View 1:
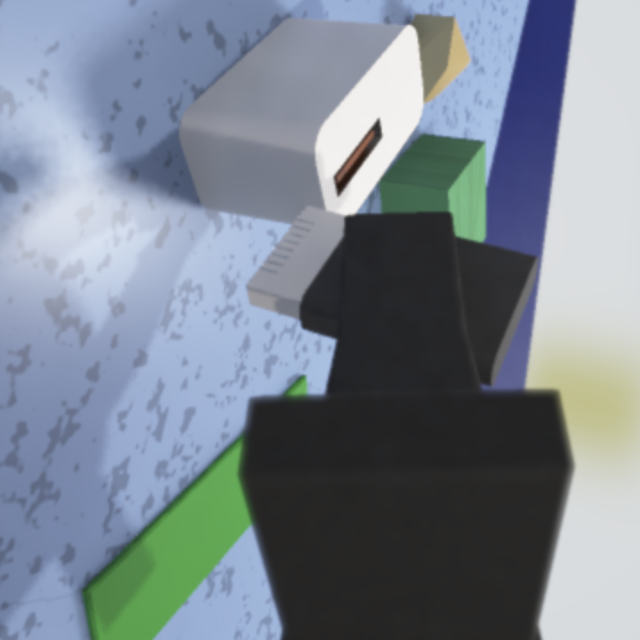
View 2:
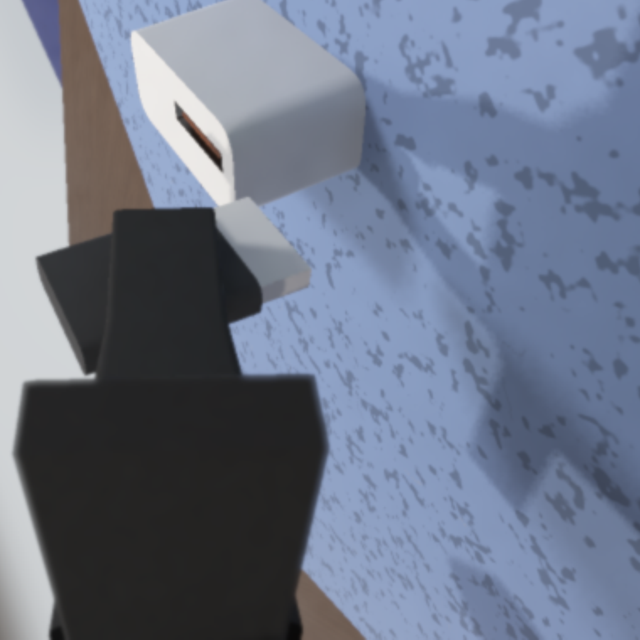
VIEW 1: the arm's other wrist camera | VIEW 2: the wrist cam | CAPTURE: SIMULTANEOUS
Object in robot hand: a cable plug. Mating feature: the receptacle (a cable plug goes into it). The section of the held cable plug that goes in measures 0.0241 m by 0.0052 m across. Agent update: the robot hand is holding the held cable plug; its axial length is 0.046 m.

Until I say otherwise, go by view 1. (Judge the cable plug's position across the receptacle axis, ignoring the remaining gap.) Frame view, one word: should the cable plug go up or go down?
up
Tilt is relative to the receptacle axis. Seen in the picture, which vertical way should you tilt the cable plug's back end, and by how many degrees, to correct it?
Up, 4°
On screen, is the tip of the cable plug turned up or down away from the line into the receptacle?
up
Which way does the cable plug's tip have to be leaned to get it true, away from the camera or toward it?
Away
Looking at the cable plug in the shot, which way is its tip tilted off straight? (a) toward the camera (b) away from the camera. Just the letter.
a
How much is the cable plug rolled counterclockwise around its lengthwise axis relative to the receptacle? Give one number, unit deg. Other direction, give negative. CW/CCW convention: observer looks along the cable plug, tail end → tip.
0
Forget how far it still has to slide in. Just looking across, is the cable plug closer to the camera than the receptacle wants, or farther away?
closer
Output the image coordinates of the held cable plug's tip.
x=279, y=252
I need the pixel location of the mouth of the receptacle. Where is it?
x=359, y=155
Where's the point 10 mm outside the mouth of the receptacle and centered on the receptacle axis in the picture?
x=400, y=161
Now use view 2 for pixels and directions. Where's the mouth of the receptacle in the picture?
x=197, y=135
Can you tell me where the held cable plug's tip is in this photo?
x=278, y=239
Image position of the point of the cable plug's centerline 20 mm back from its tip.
x=188, y=269
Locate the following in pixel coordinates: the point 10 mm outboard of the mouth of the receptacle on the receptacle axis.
x=158, y=150
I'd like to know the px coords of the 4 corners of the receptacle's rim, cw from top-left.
x=173, y=99, x=221, y=153, x=223, y=174, x=176, y=119
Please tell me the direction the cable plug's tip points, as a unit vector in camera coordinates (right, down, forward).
[0.92, -0.29, 0.28]
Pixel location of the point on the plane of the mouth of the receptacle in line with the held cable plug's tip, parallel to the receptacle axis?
x=280, y=238
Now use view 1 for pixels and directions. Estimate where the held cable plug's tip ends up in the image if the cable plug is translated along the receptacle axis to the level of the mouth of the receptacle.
x=277, y=252
